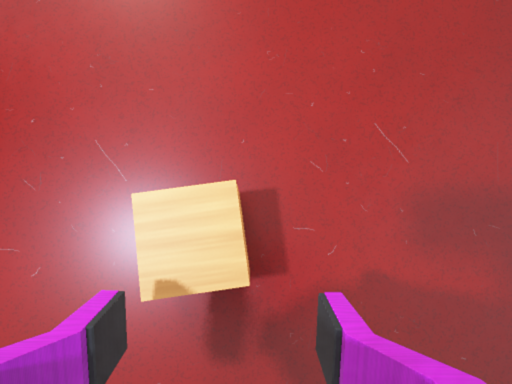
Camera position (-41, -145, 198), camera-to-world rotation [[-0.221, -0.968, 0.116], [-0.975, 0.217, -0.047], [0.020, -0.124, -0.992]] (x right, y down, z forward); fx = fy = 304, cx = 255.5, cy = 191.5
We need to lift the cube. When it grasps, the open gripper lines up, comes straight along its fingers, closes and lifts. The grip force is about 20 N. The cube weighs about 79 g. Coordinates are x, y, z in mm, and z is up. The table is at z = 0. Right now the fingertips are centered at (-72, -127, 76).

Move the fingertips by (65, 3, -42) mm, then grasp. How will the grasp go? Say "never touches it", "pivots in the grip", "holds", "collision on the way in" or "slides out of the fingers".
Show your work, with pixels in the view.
Open fingertips: (131, 176) and (264, 178)
Their height above the table: 34 mm
Way in: clear.
The fingers overlap it by 21 mm from their tips.
Width at the pads: 51 mm
Once gripped, the pads press on it head-on.
Weight: about 79 g
Center of mass: (198, 237)
The pads can hold that.
Answer: holds

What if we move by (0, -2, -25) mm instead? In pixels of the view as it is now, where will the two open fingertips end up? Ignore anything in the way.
(151, 303) and (308, 304)

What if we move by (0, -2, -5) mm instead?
(135, 315) and (317, 316)
